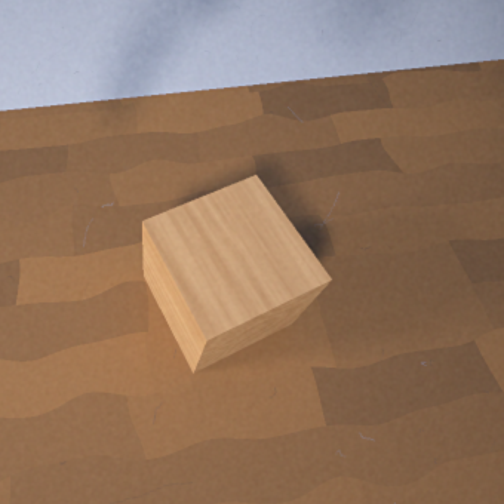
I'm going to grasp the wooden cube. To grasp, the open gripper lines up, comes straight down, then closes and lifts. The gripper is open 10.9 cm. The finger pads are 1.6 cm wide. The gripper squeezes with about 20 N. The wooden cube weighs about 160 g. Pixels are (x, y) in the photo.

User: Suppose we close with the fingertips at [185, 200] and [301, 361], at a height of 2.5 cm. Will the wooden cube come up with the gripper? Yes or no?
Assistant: Yes
